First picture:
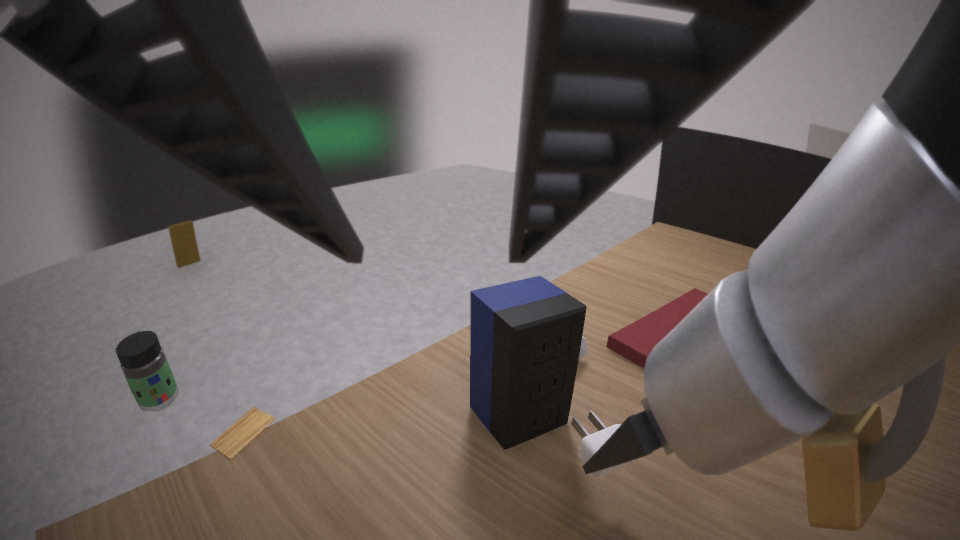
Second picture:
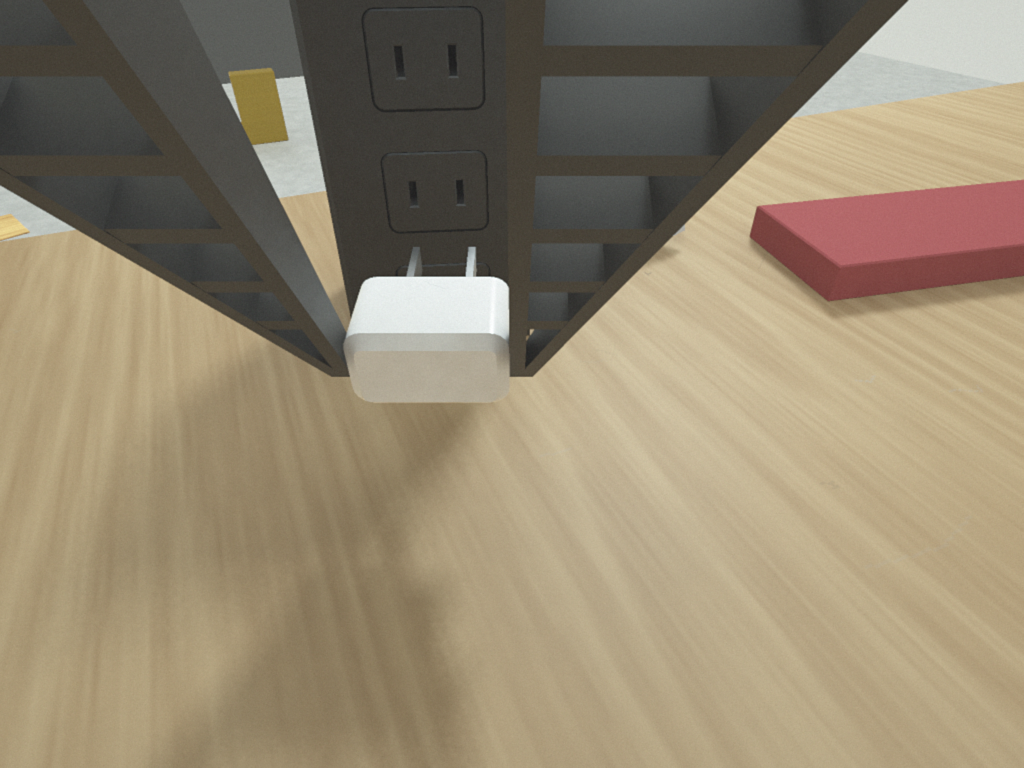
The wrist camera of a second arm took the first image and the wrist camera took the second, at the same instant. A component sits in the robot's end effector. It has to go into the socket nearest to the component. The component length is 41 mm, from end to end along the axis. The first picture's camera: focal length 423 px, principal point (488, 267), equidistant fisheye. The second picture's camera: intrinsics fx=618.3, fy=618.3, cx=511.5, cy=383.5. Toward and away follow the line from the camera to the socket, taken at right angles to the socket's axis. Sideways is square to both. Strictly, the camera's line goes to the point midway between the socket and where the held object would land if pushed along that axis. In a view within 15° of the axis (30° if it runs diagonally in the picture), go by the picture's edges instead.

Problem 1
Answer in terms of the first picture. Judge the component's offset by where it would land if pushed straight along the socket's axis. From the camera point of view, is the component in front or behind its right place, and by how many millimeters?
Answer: Behind, 3.3 mm
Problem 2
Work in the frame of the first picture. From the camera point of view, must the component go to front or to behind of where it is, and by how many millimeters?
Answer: To front, 3.3 mm
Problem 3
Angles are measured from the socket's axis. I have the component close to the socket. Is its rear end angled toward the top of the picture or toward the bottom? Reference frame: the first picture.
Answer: Bottom
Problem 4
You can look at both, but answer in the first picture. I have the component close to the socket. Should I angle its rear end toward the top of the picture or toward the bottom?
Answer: Top
